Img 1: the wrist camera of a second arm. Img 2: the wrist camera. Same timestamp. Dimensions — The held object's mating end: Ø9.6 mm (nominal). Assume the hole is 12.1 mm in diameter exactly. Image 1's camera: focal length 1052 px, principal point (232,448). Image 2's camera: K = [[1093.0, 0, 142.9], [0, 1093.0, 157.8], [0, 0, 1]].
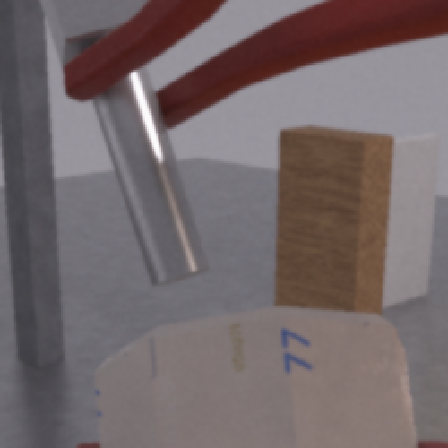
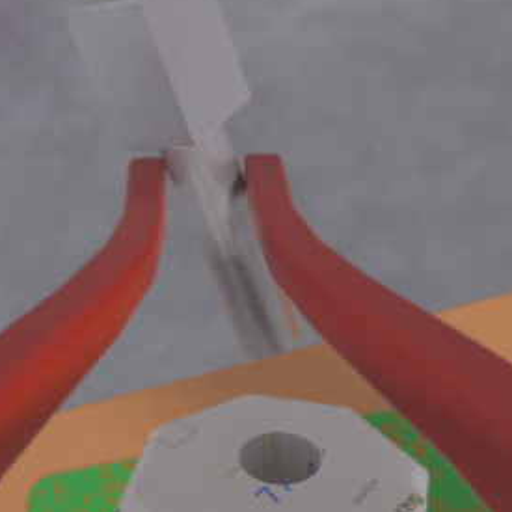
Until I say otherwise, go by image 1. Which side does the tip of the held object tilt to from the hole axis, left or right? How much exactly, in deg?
12° right
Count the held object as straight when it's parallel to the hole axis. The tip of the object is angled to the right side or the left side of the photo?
It is angled to the right side.
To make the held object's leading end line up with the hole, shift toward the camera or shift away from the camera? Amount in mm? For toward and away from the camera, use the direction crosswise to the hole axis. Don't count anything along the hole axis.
5.8 mm toward
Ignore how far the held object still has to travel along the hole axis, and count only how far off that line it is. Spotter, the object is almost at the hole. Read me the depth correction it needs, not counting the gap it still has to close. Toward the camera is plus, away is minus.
+5.8 mm
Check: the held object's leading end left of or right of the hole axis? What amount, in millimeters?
7.0 mm left
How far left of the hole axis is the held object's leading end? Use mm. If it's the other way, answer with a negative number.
7.0
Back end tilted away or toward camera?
toward
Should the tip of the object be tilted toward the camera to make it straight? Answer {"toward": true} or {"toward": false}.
{"toward": true}
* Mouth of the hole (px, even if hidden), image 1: (235,356)
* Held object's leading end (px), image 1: (181,277)
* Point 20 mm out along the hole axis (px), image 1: (222,227)
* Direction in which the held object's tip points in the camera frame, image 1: [0.30, 0.95, 0.08]
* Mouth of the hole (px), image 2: (279,457)
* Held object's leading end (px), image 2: (269,338)
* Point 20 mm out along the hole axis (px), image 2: (280,340)
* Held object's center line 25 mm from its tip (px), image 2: (214,196)
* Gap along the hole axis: 14.8 mm
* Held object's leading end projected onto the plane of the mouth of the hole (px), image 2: (269,420)
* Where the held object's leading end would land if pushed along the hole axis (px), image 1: (190,370)
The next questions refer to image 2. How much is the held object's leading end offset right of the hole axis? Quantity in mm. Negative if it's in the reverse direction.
-1.5
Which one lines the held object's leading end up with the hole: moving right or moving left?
Right
